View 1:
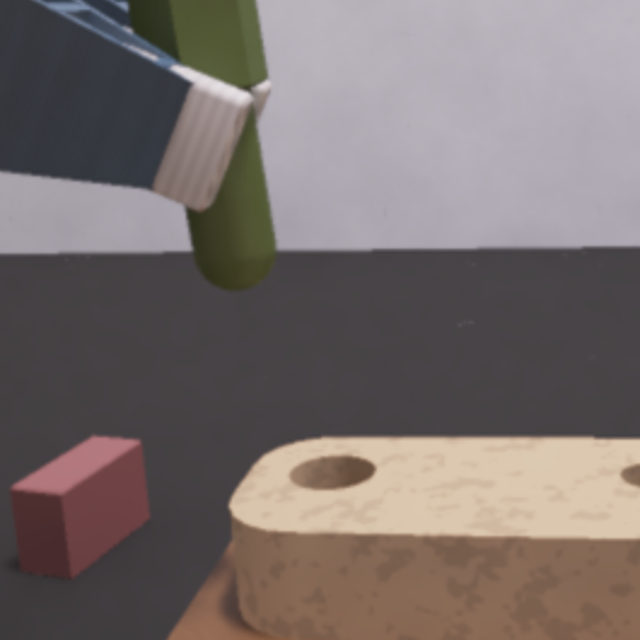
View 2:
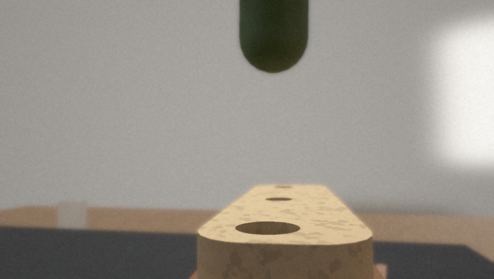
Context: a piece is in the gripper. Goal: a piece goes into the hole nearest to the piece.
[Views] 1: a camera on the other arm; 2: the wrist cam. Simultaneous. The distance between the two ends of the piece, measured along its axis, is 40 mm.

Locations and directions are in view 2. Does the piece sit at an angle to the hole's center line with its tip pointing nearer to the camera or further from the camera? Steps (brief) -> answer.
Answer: If it were straight, the piece would be seen about 104° from end-on
It's seen about 100° from end-on
Its rear end leans 104 - 100 = 4° nearer to the camera, so its tip points further from the camera
Answer: Further
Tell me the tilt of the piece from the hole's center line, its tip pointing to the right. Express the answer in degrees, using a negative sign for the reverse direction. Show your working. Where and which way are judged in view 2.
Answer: Tip at (273, 72)
10 mm back along its center line: (273, 8)
If it were straight, that would be at (272, 10)
The difference has a component of 1.3 px to the right
At about 6.31 px/mm, that's 1.3 / 6.31 = 0.2 mm
Its rear end leans asin(0.2 / 10) = 1° that way, so its tip points to the left
Answer: -1
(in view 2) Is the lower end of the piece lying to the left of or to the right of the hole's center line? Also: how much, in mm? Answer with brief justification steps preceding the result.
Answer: Tip at (273, 72), hole at (267, 227)
Gap along the axis ≈ 26.4 mm
Pushed straight in, it lands at (275, 240)
Its miss has a component of 7.8 px to the right
Scale that way ≈ 5.93 px/mm
Offset = 7.8 / 5.93 = 1.3 mm
Answer: Right, 1.3 mm
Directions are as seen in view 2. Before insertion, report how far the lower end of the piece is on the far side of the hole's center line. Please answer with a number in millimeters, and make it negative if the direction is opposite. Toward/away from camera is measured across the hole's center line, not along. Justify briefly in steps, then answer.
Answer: View 2: tip at (273, 72), hole at (267, 227)
View 1: tip at (241, 288), hole at (332, 472)
Let g be the gap along the axis, d the offset away from view 2's camera, and s the offset to the right in view 2
s ≈ 1.3 mm
In view 2 it looks 23.9 mm out along the axis: 0.98 g + 0.2 d = 23.9
In view 1 it looks -10.0 mm across the axis (right is positive): 0.98 d - 0.18 s = -10.0
Solving: g = 26.4 mm, d = -10.0 mm
Answer: -10.0
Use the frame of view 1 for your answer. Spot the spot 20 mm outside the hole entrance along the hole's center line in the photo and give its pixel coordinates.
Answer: (321, 330)
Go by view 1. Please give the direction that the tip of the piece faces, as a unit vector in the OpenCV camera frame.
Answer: [0.14, 0.97, 0.20]
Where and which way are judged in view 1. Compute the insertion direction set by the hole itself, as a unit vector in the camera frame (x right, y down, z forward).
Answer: [0.07, 0.98, 0.19]
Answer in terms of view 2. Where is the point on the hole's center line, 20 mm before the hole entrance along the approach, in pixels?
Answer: (266, 119)
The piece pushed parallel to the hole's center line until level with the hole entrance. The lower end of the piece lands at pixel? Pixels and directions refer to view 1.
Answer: (259, 477)
